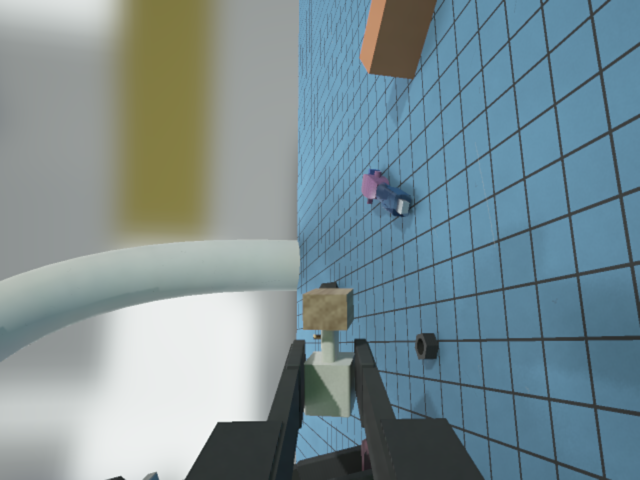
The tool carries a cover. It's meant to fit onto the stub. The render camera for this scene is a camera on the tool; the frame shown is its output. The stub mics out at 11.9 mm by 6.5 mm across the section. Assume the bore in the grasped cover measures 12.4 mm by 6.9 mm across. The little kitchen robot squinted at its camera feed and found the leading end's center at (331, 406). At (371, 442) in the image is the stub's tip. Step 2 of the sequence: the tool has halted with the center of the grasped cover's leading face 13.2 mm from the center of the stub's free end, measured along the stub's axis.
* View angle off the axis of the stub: 67 degrees
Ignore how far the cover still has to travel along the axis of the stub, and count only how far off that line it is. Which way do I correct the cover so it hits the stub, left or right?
right
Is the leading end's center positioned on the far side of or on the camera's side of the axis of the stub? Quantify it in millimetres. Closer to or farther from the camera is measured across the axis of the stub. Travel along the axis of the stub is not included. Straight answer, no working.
Far side, 1.3 mm
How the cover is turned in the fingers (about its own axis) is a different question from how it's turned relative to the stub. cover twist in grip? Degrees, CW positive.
+9°
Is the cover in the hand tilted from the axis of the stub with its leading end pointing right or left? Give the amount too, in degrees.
0 degrees
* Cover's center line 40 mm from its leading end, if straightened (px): (329, 301)
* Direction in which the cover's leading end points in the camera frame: [0.01, 1.00, -0.03]
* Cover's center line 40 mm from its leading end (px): (329, 301)
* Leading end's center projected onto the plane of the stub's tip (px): (332, 441)
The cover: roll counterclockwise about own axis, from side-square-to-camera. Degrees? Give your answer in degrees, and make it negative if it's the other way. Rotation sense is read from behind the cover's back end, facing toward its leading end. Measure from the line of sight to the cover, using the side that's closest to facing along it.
-8
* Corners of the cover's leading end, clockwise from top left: (314, 396), (356, 397), (350, 417), (303, 415)
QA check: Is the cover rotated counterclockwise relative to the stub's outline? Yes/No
No
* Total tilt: 0 degrees
